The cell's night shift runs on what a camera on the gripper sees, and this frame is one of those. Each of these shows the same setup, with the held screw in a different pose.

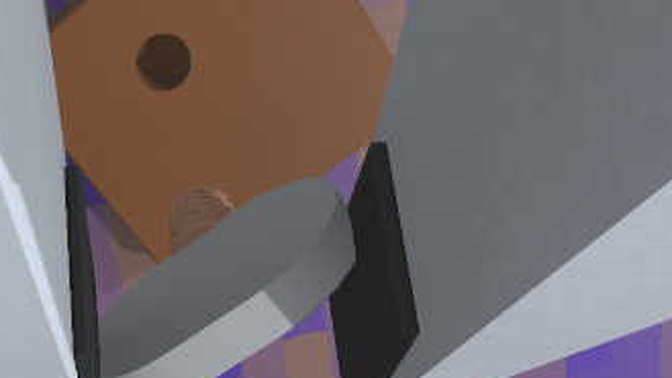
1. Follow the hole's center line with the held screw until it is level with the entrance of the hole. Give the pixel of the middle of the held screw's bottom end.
[169, 91]
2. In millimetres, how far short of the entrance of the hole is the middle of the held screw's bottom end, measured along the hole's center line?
Can't tell exactly from nearly end-on: about 51 to 69 mm. A side view would help.

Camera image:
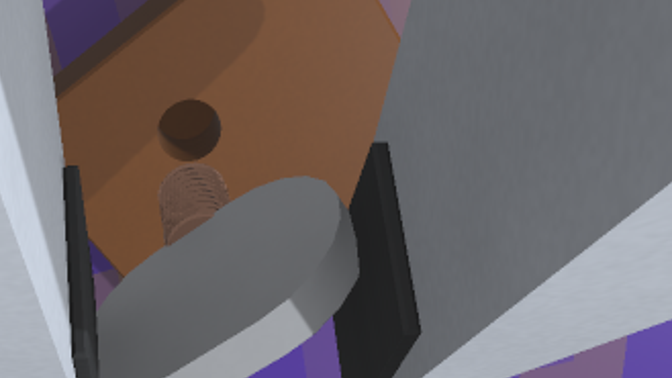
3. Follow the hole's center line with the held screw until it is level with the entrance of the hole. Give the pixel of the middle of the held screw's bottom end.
[172, 101]
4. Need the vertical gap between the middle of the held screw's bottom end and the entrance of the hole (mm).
29.5 mm

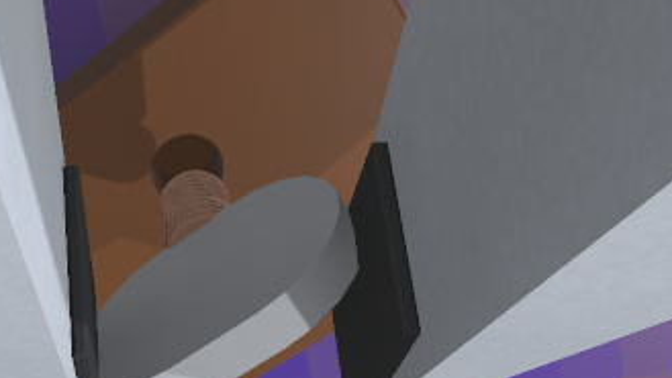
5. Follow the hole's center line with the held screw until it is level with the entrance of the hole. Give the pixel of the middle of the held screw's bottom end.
[187, 169]
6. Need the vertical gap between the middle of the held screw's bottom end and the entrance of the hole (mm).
8.7 mm

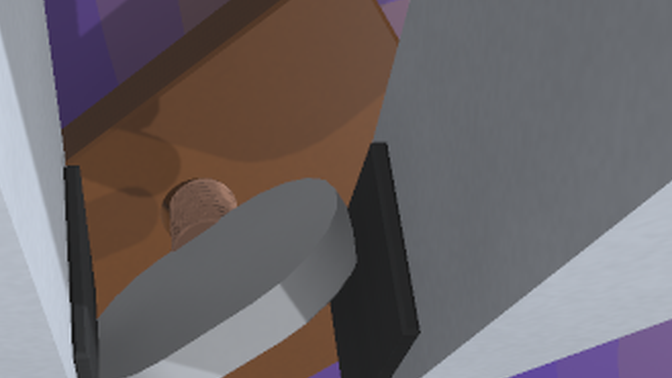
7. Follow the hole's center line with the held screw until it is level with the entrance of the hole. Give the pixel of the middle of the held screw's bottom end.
[197, 182]
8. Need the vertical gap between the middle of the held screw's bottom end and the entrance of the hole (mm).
6.7 mm

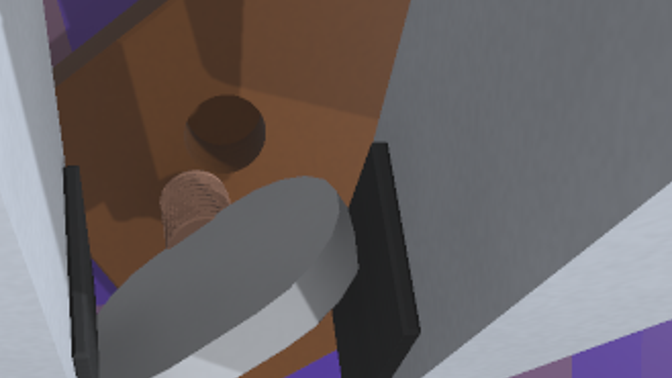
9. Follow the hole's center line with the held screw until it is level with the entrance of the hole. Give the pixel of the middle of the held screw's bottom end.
[193, 198]
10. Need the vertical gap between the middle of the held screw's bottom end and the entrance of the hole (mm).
0.7 mm
